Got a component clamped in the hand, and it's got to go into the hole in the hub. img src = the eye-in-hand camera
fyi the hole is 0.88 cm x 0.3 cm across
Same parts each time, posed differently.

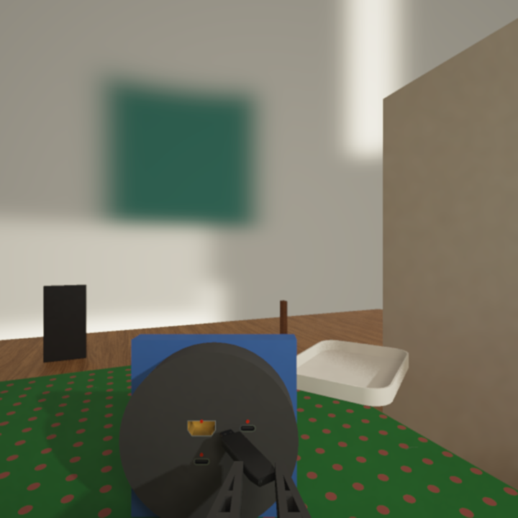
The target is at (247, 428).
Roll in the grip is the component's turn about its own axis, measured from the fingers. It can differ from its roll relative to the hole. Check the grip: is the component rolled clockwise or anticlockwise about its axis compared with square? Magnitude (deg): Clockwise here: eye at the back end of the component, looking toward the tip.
1° anticlockwise
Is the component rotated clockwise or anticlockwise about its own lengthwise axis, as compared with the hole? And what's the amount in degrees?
1° anticlockwise
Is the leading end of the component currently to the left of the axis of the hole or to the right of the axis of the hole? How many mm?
12.9 mm left
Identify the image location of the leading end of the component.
(225, 432)
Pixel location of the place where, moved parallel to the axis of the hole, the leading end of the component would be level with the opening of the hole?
(225, 430)
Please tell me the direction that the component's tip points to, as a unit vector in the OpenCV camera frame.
[-0.52, -0.02, 0.86]

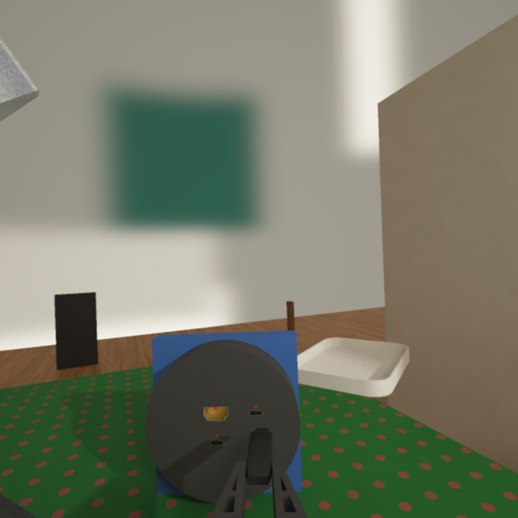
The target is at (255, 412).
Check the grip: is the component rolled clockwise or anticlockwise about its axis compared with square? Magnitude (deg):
0°
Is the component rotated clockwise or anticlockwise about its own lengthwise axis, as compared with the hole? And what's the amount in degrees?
2° clockwise
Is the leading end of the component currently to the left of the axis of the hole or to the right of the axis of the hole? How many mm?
4.6 mm right
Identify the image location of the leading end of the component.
(262, 429)
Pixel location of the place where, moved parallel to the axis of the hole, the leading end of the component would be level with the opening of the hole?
(262, 409)
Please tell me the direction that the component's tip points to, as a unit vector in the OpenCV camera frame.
[0.05, 0.01, 1.00]

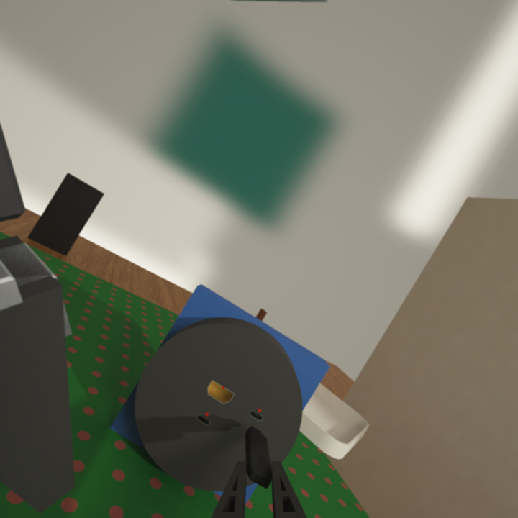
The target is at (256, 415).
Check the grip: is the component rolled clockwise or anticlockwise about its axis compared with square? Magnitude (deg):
29° clockwise
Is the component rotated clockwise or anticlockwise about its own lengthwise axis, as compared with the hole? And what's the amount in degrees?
2° anticlockwise
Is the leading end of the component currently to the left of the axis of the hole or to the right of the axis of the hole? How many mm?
0.4 mm left
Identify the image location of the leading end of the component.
(255, 430)
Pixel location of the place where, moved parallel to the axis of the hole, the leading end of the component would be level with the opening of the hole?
(255, 421)
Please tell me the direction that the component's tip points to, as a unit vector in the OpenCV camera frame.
[-0.06, 0.02, 1.00]

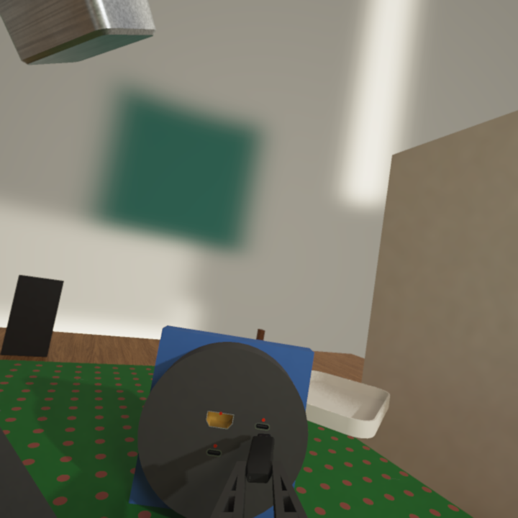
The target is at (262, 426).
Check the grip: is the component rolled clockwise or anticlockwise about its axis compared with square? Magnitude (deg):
0°
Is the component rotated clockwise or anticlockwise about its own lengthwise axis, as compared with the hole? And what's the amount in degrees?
10° anticlockwise
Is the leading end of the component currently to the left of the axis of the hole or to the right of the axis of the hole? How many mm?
0.2 mm right
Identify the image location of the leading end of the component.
(264, 435)
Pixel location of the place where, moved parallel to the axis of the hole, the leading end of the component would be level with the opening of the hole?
(262, 428)
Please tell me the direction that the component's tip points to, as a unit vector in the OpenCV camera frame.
[0.08, 0.11, 0.99]

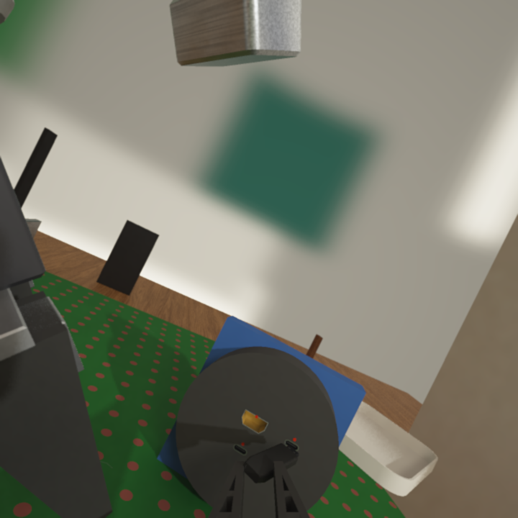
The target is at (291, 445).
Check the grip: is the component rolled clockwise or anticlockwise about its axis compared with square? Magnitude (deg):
31° clockwise
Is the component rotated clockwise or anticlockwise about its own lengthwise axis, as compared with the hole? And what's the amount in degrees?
1° anticlockwise
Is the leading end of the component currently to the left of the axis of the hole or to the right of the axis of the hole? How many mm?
1.4 mm right
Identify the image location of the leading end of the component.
(293, 450)
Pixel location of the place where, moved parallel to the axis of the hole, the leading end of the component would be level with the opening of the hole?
(294, 438)
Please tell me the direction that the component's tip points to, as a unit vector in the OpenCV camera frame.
[0.52, 0.26, 0.81]

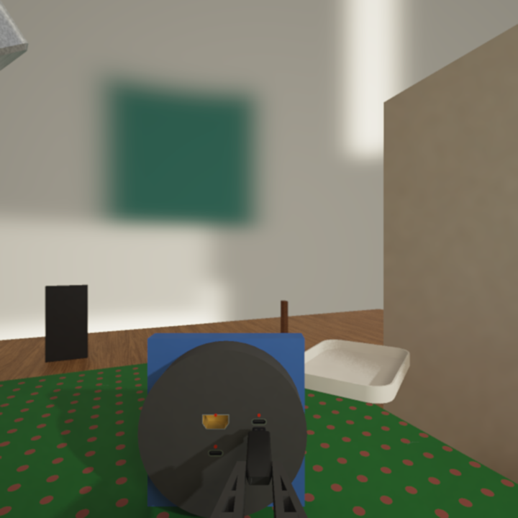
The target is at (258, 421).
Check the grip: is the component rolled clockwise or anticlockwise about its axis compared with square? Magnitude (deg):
0°
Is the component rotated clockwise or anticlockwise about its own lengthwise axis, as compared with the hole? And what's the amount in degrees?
0°
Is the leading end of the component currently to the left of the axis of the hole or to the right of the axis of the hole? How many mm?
0.0 mm
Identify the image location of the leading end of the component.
(258, 428)
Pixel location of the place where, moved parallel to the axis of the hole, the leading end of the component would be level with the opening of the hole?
(258, 421)
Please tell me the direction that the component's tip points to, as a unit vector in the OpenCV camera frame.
[0.00, 0.00, 1.00]
